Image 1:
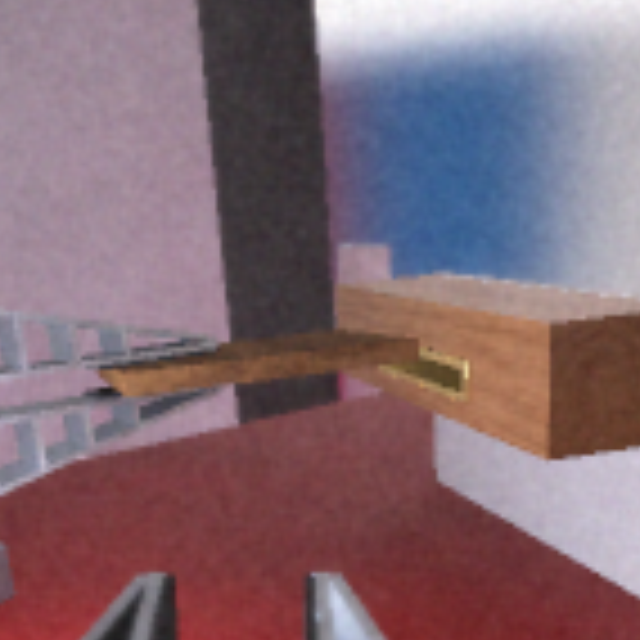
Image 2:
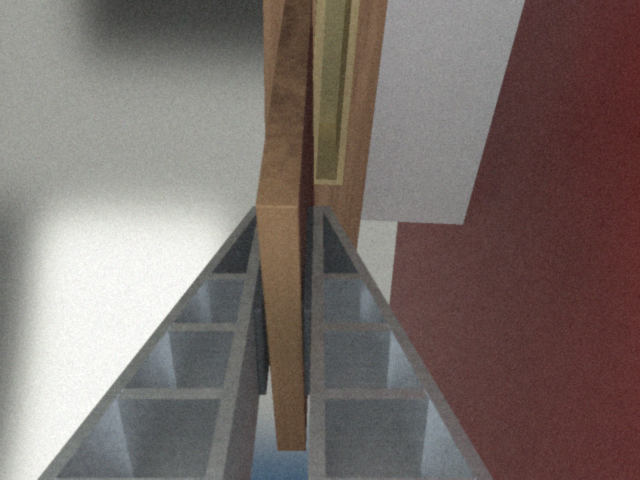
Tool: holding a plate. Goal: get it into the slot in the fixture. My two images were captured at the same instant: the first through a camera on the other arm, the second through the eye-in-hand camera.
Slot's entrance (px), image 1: (417, 366)
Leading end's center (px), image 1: (377, 343)
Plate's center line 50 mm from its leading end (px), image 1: (219, 362)
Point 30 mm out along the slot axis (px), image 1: (326, 378)
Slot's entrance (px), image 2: (332, 86)
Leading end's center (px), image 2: (302, 111)
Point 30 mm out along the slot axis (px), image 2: (333, 147)
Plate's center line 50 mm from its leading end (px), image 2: (294, 232)
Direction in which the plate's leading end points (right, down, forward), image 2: [0.02, -0.67, 0.74]
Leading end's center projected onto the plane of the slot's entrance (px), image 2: (303, 87)
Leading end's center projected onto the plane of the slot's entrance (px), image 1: (415, 339)

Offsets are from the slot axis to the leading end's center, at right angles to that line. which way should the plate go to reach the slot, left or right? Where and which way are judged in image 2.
right

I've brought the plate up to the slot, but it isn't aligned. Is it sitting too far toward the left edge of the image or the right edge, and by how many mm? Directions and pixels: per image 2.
The left edge, 8 mm

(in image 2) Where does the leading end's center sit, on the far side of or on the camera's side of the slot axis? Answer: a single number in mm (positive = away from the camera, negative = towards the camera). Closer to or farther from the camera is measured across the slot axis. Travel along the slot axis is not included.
1

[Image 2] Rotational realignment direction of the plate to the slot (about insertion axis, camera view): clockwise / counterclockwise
clockwise

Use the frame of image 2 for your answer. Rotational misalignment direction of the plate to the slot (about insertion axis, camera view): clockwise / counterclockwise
counterclockwise

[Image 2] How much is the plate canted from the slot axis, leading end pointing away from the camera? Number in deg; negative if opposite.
1

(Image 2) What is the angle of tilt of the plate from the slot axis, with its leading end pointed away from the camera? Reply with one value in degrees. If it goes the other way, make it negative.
1

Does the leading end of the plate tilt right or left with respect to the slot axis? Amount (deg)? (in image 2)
0°

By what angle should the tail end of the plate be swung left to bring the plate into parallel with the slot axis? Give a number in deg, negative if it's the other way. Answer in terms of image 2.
0
